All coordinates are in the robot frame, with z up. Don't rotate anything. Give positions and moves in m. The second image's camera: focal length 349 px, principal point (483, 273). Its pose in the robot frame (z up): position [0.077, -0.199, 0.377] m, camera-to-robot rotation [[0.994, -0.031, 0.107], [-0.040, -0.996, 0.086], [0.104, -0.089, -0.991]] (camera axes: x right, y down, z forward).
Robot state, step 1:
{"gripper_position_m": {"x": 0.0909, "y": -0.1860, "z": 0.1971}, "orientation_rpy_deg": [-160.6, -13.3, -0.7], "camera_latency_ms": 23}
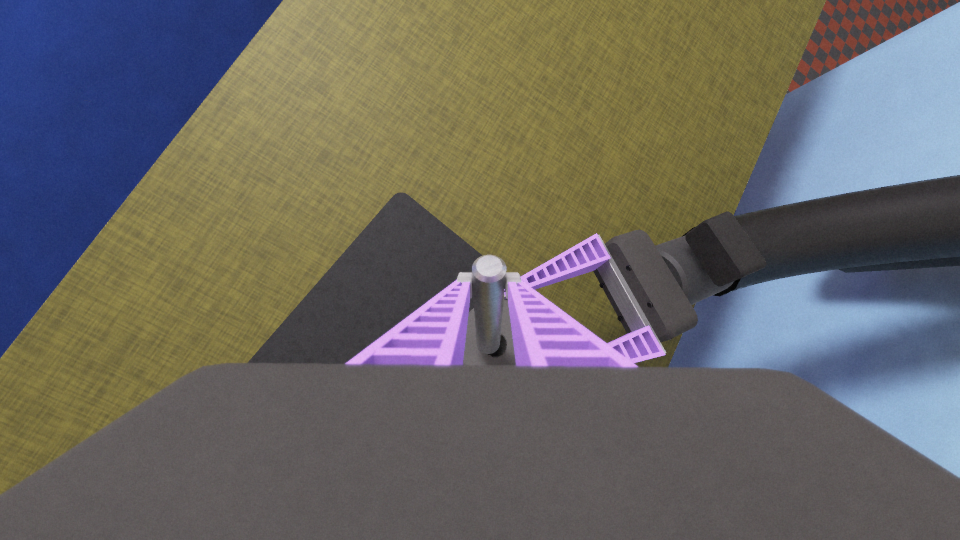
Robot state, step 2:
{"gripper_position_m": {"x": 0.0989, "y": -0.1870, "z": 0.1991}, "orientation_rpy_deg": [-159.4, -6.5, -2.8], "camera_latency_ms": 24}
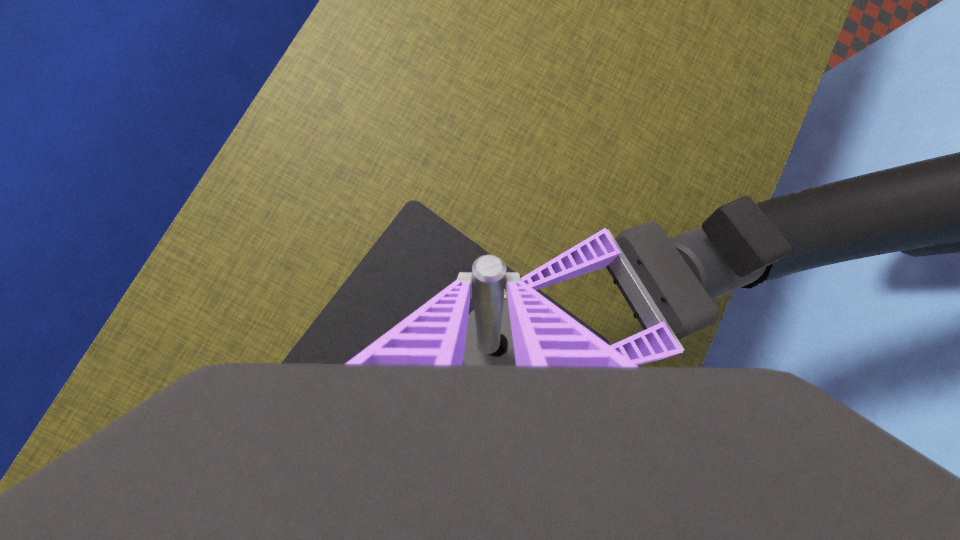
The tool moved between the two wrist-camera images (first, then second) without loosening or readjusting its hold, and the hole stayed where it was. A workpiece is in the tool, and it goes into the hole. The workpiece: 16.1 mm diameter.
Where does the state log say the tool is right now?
{"x": 0.0989, "y": -0.1870, "z": 0.1991}

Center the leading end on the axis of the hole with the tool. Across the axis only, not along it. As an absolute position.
{"x": 0.1047, "y": -0.1867, "z": 0.1997}

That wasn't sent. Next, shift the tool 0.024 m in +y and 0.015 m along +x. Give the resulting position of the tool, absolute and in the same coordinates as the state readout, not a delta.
{"x": 0.1139, "y": -0.1630, "z": 0.1991}
